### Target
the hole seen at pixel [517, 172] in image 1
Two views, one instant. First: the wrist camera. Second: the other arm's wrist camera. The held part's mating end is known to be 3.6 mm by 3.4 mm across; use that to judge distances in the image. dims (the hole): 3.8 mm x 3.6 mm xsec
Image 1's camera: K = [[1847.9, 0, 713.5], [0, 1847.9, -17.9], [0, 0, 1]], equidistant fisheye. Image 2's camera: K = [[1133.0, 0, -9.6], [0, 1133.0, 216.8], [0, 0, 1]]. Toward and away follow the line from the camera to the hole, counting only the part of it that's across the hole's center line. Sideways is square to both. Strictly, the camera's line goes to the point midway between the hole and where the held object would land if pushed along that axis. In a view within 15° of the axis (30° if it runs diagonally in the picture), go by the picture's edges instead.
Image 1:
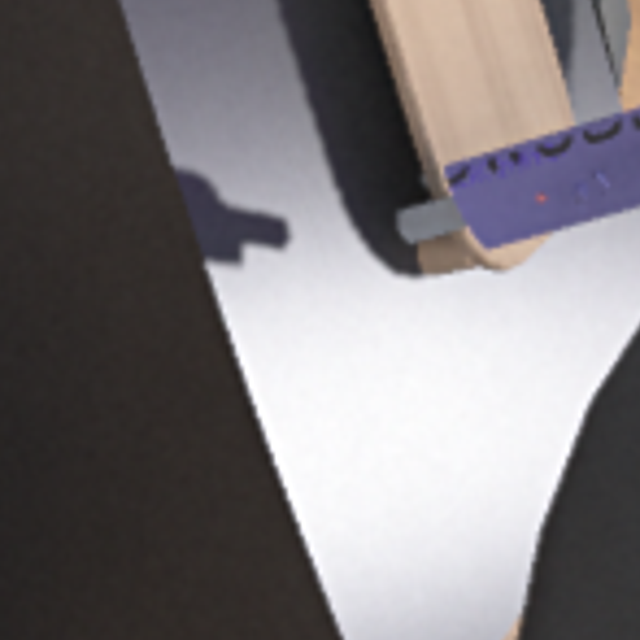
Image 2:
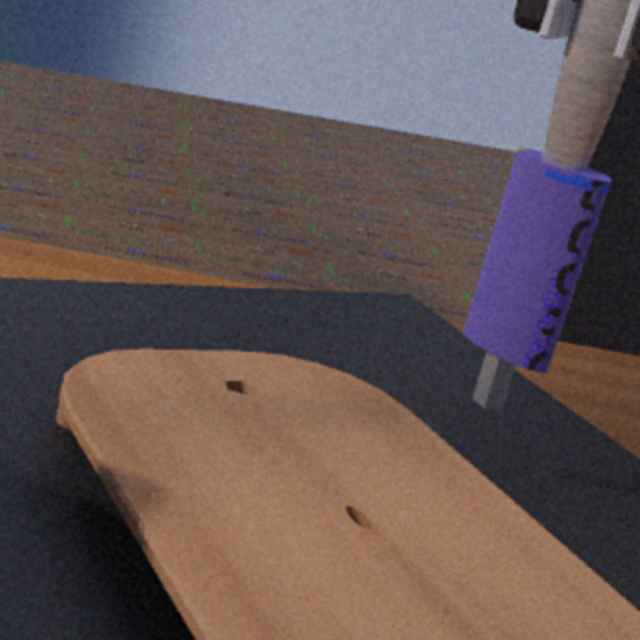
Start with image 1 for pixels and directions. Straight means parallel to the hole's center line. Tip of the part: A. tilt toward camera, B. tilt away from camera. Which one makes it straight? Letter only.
B
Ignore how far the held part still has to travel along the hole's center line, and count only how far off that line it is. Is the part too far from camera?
No
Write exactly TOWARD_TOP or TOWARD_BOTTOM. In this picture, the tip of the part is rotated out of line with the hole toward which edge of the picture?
TOWARD_BOTTOM
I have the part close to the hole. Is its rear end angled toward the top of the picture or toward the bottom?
Top
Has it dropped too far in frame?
Yes
